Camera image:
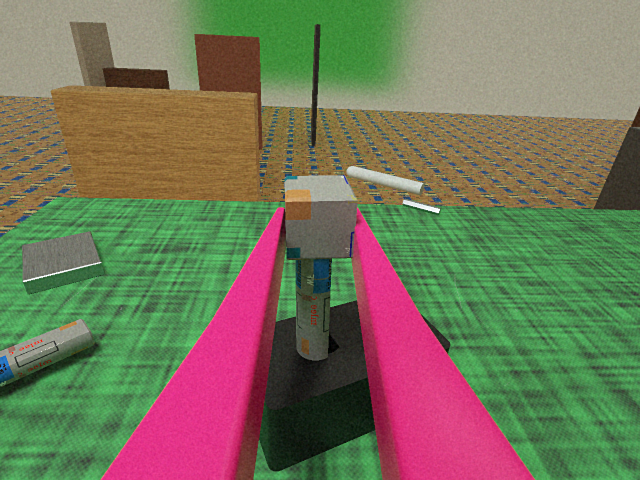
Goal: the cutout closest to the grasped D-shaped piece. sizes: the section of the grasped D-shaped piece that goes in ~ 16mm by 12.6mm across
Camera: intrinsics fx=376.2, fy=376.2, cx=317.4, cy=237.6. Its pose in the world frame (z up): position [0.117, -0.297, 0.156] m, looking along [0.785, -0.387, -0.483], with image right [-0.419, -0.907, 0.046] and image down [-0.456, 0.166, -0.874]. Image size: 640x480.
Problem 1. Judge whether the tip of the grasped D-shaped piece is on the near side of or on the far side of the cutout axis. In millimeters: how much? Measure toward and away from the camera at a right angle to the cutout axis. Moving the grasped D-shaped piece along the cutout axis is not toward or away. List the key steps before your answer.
Leading end at (315, 347), cutout at (322, 339)
Gap along the axis ≈ 0.4 mm
Pushed straight in, it lands at (315, 348)
Its miss has a component of 9.5 px to the near side
Scale that way ≈ 1.69 px/mm
Offset = 9.5 / 1.69 = 5.6 mm
Answer: 5.6 mm to the near side

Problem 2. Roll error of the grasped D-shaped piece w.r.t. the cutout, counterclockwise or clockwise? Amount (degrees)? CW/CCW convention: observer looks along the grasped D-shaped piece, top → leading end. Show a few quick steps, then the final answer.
Across its leading end, its midline runs from (302, 348) to (327, 347)
Matched to the cutout, that would run from (303, 351) to (326, 344)
So it's rolled about 20° clockwise
Answer: 20° clockwise

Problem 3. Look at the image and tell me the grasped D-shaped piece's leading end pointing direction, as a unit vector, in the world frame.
[-0.03, -0.02, -1.00]

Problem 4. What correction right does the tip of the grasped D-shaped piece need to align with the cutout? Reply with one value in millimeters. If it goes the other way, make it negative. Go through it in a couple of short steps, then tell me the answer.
Leading end at (315, 347), cutout at (322, 339)
Gap along the axis ≈ 0.4 mm
Pushed straight in, it lands at (315, 348)
Its miss has a component of 6.2 px left
Scale that way ≈ 2.32 px/mm
Offset = 6.2 / 2.32 = 2.7 mm
Answer: +2.7

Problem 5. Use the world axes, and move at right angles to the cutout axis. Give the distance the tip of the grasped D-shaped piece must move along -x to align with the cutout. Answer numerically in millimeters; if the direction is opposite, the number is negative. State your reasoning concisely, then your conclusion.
Move right ≈ 2.7 mm, along [-0.46, -0.89, 0.00]
Move to the far side ≈ 5.6 mm, along [0.89, -0.46, 0.00]
x: 2.7 × -0.46 + 5.6 × 0.89 = 3.7 mm
Answer: -3.7

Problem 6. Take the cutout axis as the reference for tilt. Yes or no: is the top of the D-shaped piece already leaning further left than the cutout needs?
yes

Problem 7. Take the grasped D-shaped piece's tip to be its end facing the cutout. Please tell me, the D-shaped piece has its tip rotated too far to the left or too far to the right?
Too far to the right.

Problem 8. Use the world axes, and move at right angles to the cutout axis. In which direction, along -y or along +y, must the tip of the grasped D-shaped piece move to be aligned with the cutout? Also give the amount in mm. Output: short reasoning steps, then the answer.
Move right ≈ 2.7 mm, along [-0.46, -0.89, 0.00]
Move to the far side ≈ 5.6 mm, along [0.89, -0.46, 0.00]
y: 2.7 × -0.89 + 5.6 × -0.46 = -5.0 mm
Answer: 5.0 mm -y

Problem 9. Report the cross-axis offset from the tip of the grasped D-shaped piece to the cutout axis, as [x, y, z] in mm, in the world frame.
[3.7, -4.9, 0.0]

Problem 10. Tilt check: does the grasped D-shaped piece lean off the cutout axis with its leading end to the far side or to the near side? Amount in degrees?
1° to the near side

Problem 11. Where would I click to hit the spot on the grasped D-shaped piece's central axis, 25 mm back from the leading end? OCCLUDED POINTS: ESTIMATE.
(316, 300)

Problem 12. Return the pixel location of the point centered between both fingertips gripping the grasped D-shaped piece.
(317, 225)

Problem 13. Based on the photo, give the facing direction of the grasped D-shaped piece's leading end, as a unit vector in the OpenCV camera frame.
[-0.02, 0.88, 0.47]

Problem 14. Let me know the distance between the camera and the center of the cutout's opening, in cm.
17.0 cm

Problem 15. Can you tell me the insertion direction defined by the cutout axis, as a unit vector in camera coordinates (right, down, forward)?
[-0.05, 0.87, 0.48]
